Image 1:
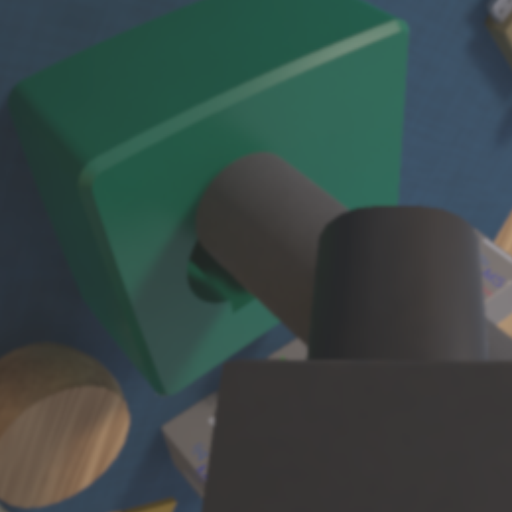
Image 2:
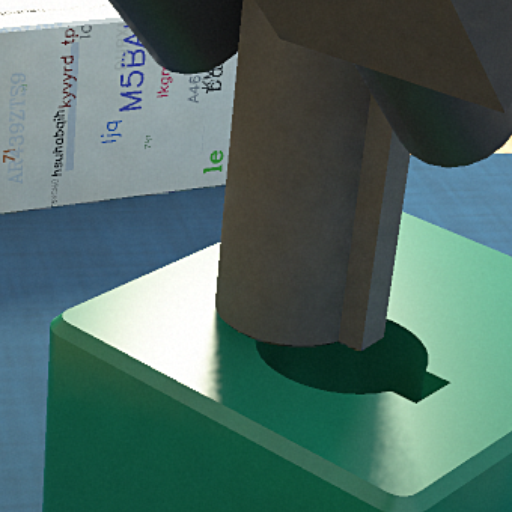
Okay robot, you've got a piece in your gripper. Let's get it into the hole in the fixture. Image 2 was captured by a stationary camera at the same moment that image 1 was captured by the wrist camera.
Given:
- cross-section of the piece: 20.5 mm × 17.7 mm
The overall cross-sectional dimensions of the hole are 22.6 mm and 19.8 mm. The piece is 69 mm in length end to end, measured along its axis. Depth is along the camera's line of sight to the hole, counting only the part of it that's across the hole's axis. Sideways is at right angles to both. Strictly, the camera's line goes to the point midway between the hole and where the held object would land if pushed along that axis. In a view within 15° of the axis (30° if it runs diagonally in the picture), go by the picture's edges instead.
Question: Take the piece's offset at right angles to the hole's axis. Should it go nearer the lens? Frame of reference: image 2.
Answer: Yes
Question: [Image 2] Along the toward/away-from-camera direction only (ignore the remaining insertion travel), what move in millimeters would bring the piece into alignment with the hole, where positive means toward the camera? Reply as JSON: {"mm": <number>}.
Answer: {"mm": 6.9}
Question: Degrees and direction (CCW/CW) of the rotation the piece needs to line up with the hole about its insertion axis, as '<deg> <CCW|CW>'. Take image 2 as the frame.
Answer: 3 CW
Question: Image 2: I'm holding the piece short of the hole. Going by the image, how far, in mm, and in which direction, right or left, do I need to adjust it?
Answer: 6.5 mm, right
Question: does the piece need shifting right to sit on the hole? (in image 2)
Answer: yes
